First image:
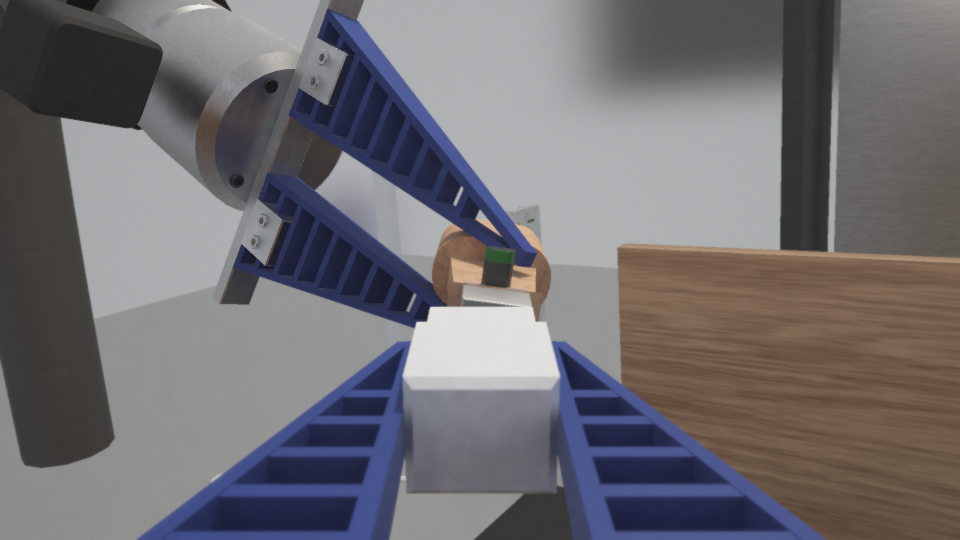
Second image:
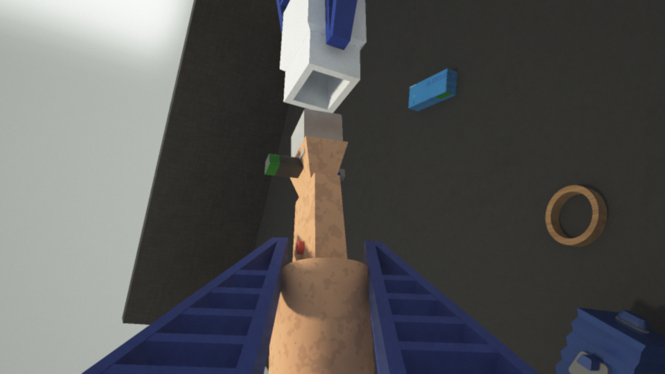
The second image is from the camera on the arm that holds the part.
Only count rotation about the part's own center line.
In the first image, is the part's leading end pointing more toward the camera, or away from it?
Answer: toward
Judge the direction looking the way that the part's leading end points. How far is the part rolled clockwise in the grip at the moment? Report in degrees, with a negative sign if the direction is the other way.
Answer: 17
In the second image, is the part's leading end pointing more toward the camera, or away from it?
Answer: away
